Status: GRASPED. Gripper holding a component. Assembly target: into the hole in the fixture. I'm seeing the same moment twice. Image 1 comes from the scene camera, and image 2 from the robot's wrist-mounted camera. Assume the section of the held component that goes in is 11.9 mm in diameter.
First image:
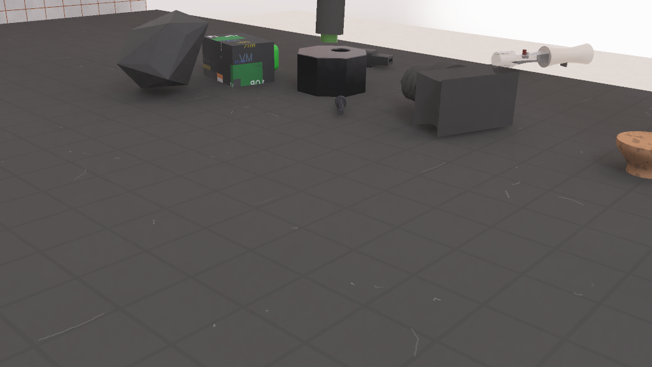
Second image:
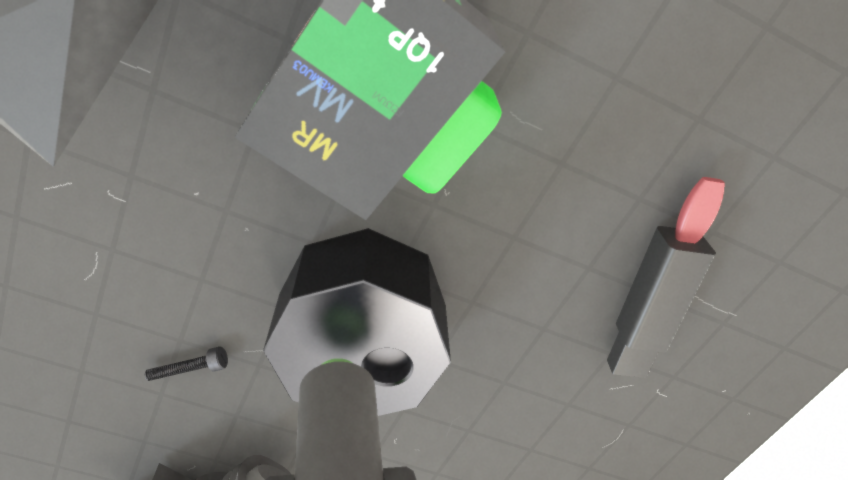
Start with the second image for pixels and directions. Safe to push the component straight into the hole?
Not yet. Tilt the component's rear end 6° left, pivoting on its tip. Move the component 13.6 mm right and 3.5 mm away from the camera. Then push it straight in.
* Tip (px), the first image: (328, 42)
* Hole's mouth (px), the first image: (340, 49)
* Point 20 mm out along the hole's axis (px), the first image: (341, 21)
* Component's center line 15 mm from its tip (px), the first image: (330, 20)
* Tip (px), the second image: (337, 374)
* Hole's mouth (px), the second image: (387, 367)
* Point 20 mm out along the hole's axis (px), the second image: (385, 422)
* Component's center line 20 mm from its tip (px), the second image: (338, 433)
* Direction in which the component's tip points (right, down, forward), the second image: [-0.13, -0.53, 0.84]
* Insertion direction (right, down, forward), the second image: [-0.03, -0.53, 0.85]
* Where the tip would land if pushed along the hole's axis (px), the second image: (339, 355)
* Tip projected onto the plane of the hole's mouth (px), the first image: (328, 52)
